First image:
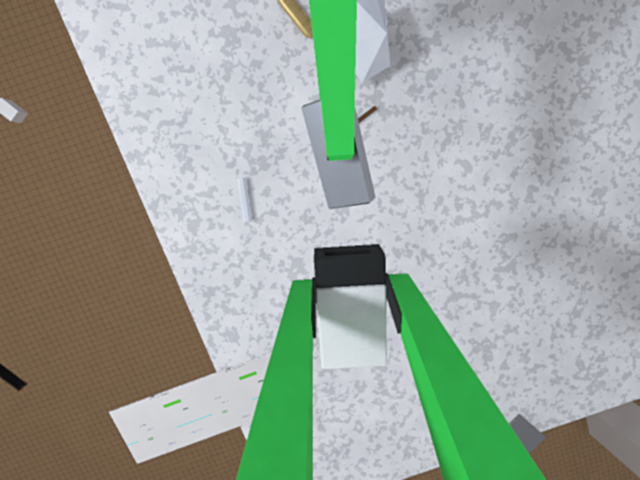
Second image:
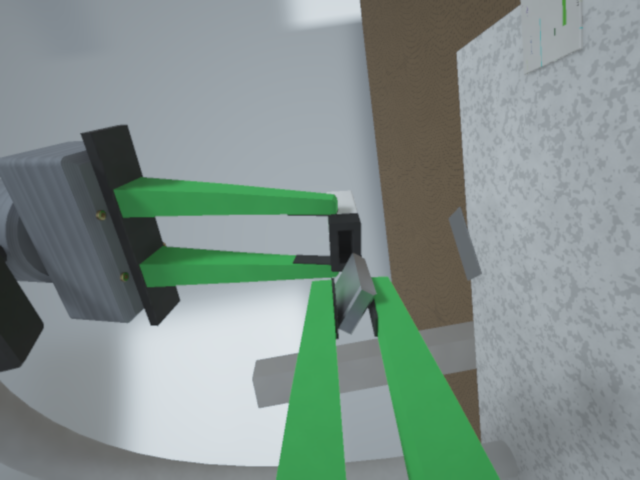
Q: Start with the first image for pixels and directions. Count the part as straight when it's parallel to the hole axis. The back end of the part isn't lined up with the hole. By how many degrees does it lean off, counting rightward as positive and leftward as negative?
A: -11.5°
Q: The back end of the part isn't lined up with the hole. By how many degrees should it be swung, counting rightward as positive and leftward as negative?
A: +11.5°
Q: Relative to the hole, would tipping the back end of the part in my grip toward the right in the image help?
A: Yes
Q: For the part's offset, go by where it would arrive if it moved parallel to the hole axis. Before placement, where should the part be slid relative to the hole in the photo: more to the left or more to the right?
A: It should be slid more to the left.
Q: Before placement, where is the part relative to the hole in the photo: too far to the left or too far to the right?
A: It's too far to the right.
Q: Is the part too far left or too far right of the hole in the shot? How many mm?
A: Right, 2.0 mm
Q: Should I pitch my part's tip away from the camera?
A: No.
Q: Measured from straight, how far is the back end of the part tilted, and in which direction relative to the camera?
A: 2.3°, toward the camera
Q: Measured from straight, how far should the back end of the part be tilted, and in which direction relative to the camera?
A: 2.3°, away from the camera
